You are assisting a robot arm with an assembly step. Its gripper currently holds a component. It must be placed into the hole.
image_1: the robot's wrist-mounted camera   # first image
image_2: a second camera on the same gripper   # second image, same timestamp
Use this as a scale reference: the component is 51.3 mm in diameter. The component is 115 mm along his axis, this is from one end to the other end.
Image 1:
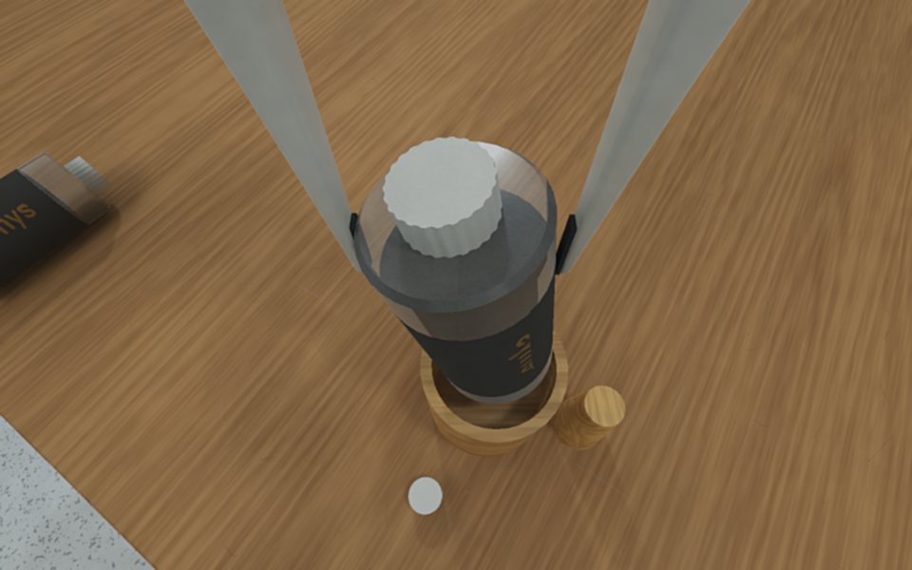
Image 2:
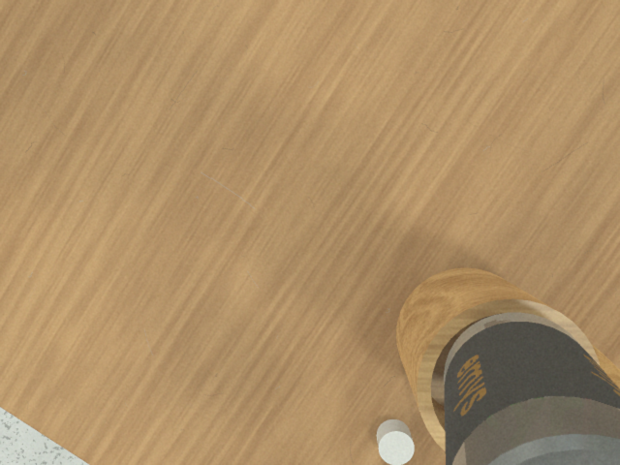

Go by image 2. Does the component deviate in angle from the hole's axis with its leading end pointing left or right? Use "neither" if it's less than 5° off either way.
Right
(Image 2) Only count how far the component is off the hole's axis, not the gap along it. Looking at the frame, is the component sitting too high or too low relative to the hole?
Too high
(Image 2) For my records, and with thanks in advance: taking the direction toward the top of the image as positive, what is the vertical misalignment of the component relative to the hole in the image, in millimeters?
+5.7 mm
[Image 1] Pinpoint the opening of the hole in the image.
(493, 363)
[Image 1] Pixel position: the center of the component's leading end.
(495, 348)
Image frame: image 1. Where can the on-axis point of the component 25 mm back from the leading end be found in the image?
(488, 328)
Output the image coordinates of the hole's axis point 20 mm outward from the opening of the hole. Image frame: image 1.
(497, 350)
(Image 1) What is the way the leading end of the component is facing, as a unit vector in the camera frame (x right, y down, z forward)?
[0.19, 0.45, 0.87]
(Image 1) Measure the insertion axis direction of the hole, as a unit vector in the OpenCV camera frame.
[0.01, 0.46, 0.89]
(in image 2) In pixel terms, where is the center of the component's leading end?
(515, 380)
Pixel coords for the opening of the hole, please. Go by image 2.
(508, 388)
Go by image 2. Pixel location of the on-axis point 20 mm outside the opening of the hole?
(527, 411)
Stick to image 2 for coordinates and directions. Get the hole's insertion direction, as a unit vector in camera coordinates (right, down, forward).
[0.05, -0.09, 0.99]
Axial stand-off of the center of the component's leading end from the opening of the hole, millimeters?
6.0 mm
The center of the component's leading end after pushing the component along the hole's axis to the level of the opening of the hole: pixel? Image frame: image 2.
(510, 374)
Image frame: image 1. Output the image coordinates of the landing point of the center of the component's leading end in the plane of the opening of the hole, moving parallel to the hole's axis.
(494, 352)
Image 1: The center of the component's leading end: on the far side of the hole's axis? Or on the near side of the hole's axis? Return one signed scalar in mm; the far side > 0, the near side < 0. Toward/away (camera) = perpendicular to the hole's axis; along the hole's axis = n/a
5.6
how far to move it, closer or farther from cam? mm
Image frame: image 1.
closer, 5.6 mm
